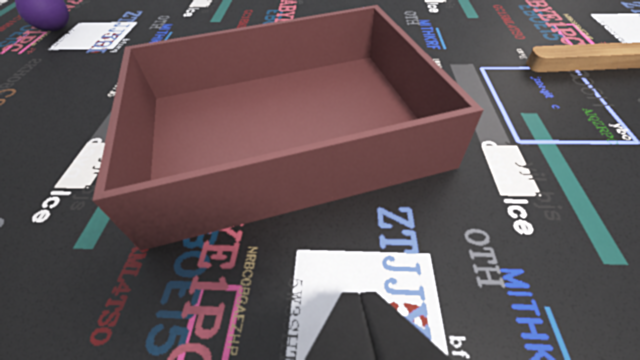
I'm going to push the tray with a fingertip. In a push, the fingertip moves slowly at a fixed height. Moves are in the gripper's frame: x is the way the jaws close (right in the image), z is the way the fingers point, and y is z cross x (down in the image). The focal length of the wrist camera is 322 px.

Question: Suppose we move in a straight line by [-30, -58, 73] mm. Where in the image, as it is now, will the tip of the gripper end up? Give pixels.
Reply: [292, 135]

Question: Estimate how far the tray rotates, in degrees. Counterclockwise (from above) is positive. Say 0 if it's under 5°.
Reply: 0

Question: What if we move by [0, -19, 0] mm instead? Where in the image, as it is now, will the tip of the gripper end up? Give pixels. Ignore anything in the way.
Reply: [358, 252]

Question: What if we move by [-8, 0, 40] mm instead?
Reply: [335, 255]
